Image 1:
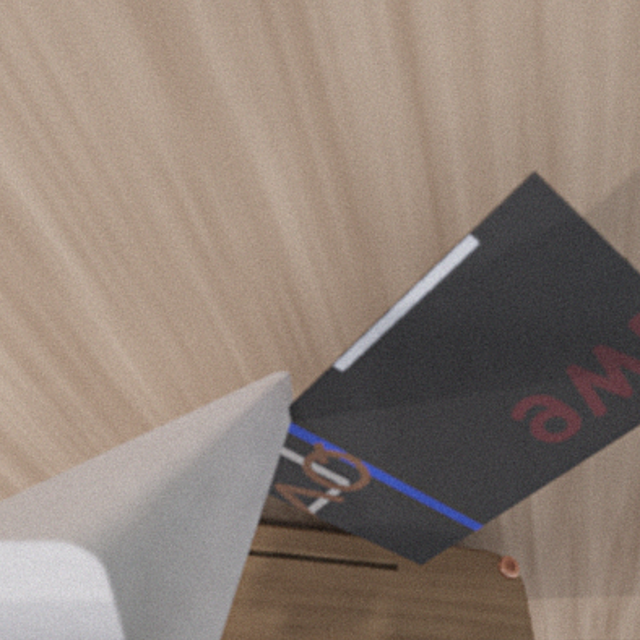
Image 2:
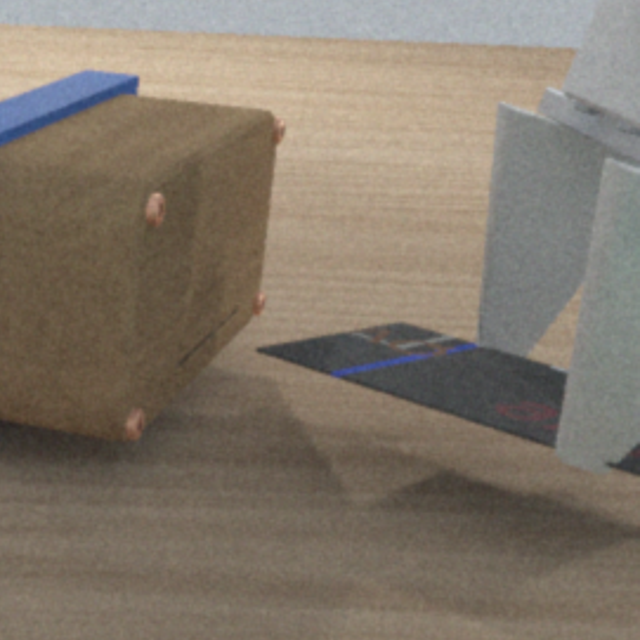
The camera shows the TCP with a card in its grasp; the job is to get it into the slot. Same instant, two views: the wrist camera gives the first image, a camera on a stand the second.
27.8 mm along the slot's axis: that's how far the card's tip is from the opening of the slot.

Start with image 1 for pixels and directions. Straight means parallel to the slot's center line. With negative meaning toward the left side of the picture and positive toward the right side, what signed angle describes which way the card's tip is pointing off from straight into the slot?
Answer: -24°

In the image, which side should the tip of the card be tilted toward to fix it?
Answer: Right

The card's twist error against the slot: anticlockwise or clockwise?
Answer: The twist error is clockwise.

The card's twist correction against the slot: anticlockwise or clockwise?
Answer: The twist correction is anticlockwise.

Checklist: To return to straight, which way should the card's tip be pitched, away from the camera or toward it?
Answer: The tip should be pitched 5° away from the camera.

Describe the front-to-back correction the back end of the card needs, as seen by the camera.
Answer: Leaning toward the camera

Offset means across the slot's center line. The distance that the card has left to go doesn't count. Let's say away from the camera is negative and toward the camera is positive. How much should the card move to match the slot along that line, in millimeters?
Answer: -5 mm
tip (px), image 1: x=330, y=521
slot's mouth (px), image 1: x=296, y=556
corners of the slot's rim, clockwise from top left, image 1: x=189, y=542, x=395, y=563, x=394, y=568, x=187, y=547
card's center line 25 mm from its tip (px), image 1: x=402, y=466
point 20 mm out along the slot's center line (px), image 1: x=309, y=513
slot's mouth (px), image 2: x=209, y=337
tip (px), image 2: x=330, y=335
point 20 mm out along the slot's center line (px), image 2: x=296, y=351
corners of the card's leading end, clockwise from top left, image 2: x=259, y=346, x=397, y=322, x=396, y=325, x=258, y=350
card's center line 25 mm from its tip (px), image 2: x=429, y=366
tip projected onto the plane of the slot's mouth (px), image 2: x=207, y=316
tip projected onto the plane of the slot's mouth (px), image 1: x=308, y=581
